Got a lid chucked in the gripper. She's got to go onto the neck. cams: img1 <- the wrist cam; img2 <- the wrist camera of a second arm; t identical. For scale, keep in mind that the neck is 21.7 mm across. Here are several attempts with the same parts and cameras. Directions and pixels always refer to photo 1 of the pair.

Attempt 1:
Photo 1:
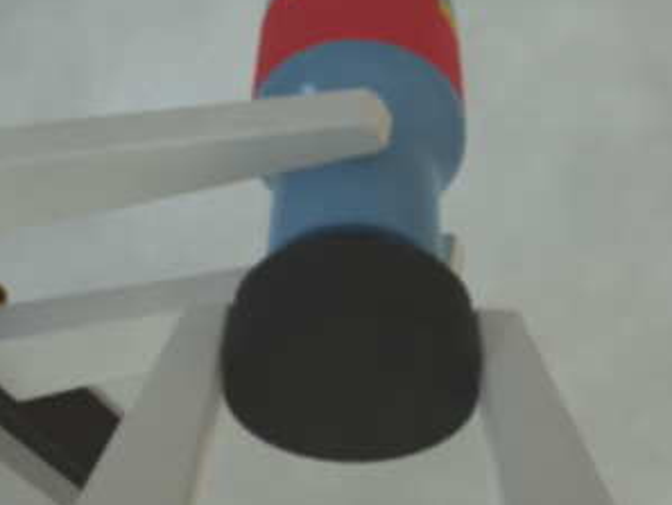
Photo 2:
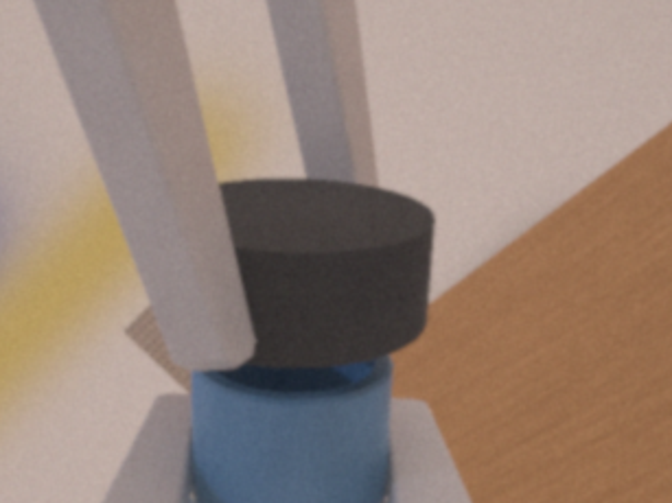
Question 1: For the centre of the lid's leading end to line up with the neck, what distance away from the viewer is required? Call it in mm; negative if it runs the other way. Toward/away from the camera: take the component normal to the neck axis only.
0.0
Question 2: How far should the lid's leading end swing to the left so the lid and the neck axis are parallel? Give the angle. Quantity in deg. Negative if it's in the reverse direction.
0
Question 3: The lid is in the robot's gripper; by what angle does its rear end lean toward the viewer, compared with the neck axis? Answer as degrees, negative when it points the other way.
0
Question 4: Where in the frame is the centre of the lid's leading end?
(352, 315)
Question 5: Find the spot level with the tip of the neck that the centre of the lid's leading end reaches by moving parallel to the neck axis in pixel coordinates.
(353, 283)

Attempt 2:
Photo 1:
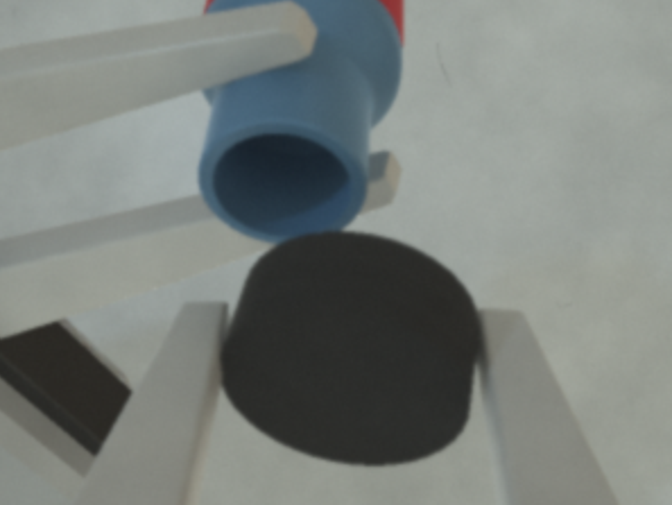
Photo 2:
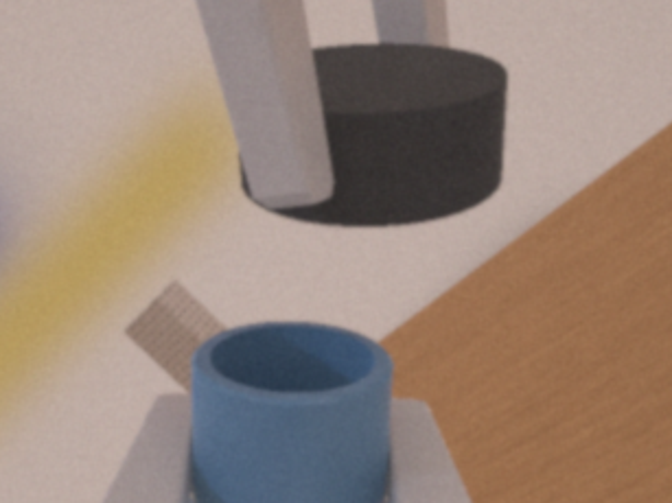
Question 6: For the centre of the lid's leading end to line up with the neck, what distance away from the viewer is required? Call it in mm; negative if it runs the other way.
-2.6
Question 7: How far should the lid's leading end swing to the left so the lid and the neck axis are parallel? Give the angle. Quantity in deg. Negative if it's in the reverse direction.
8
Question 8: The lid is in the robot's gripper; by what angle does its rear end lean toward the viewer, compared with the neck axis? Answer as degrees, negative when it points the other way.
0
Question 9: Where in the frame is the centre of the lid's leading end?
(360, 315)
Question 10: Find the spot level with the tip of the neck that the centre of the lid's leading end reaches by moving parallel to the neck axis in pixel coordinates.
(365, 209)

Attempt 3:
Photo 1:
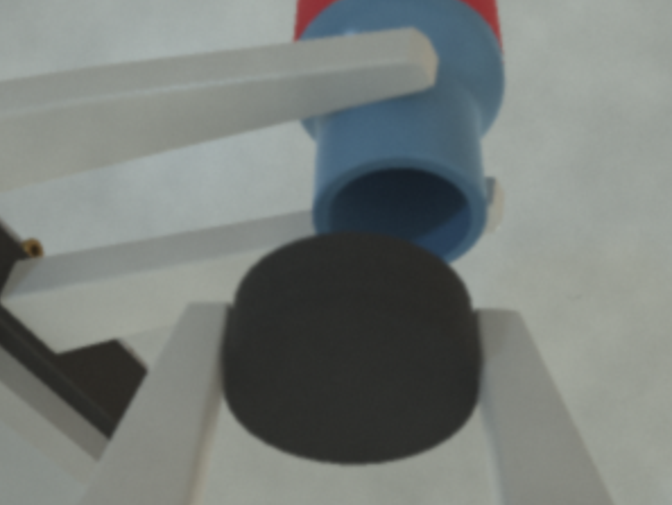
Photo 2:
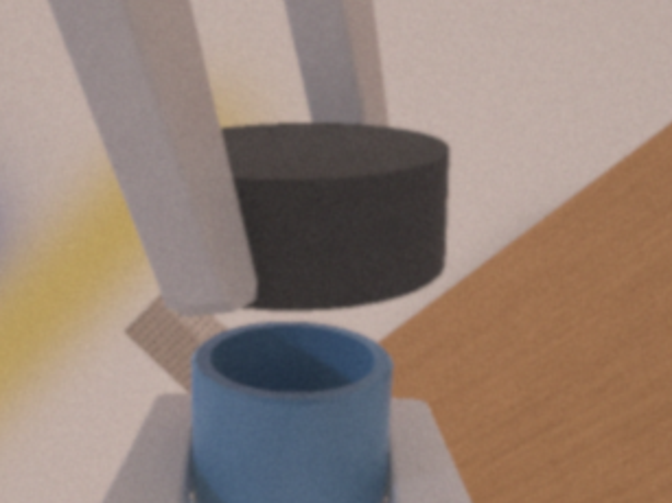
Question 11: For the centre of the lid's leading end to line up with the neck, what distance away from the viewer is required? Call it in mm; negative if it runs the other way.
-2.9
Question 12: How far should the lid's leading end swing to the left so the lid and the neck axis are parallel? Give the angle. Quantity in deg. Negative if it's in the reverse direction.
0
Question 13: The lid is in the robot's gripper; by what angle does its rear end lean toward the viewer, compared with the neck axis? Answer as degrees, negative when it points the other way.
3
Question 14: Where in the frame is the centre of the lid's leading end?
(352, 315)
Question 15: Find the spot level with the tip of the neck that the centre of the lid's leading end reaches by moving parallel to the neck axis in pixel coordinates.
(354, 236)

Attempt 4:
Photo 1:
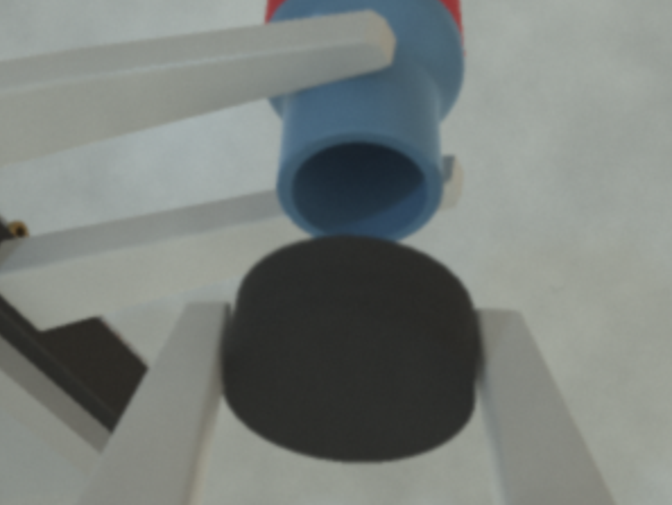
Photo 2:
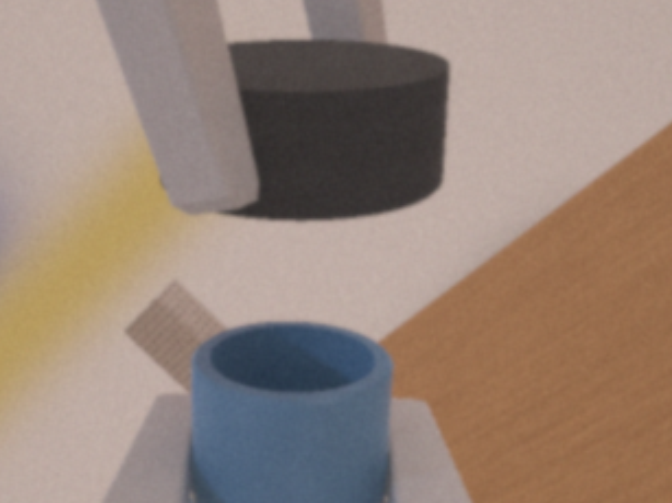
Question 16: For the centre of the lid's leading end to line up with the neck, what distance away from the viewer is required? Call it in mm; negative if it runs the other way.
-0.6
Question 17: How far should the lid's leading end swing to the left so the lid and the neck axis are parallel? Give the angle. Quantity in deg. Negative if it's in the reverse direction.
3
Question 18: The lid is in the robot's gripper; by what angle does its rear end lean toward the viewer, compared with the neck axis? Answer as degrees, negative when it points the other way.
0
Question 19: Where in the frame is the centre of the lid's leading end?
(354, 315)
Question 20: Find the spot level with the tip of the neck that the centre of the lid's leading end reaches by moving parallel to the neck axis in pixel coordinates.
(357, 196)

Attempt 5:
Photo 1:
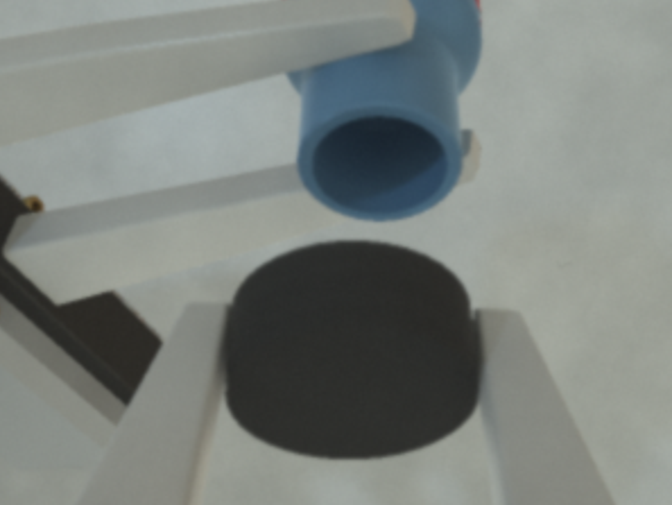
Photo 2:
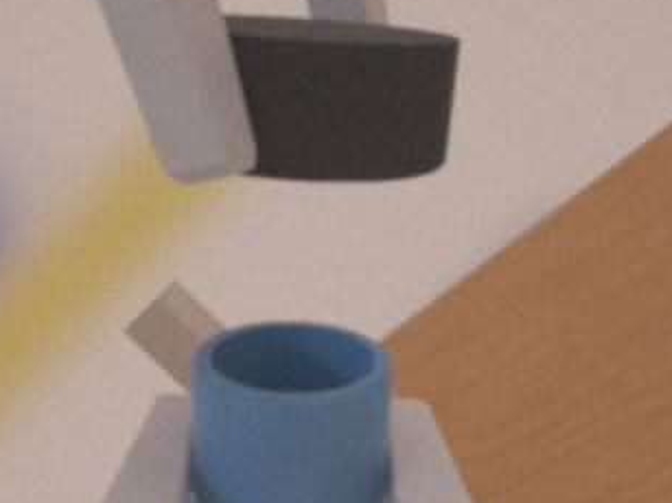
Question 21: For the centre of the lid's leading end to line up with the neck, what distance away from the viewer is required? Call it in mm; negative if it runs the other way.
-1.6
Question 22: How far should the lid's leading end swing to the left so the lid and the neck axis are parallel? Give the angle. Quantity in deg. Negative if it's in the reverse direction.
-2
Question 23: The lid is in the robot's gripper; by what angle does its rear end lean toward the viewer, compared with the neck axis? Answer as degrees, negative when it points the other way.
-2
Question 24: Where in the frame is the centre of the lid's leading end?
(350, 315)
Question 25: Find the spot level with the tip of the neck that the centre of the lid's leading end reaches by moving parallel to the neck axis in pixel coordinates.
(354, 175)

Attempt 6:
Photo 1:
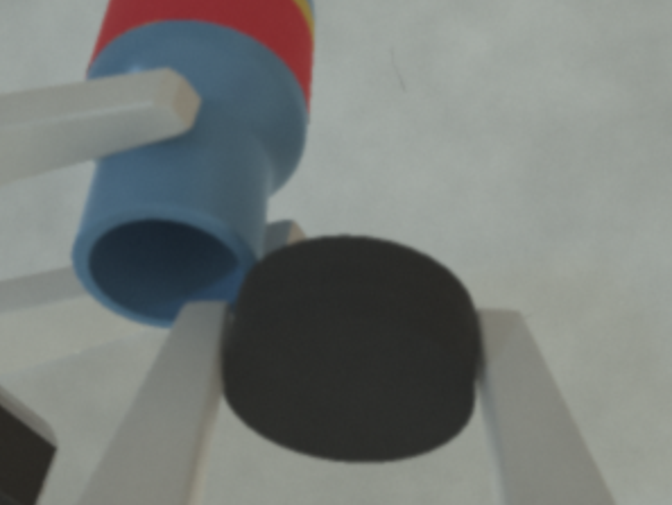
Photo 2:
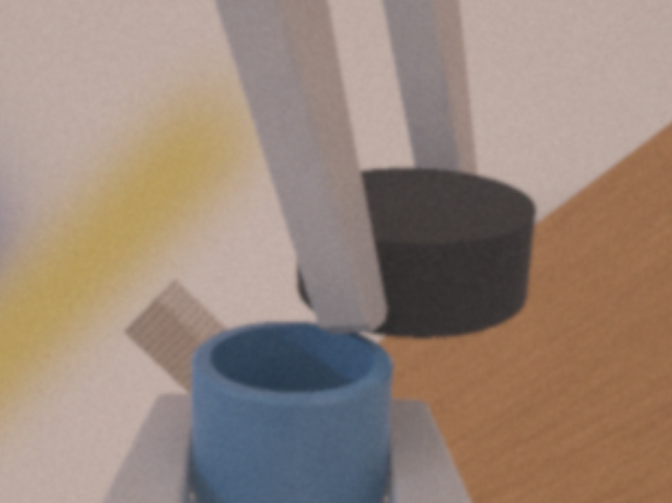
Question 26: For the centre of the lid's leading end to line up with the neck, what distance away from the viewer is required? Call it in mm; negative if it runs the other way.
-2.0
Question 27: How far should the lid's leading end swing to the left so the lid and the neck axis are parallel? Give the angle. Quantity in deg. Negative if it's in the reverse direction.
4
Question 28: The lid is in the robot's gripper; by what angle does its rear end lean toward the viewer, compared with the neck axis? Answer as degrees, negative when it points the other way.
-1
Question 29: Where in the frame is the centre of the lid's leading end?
(355, 315)
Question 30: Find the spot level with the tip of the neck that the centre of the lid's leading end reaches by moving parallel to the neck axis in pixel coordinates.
(356, 303)
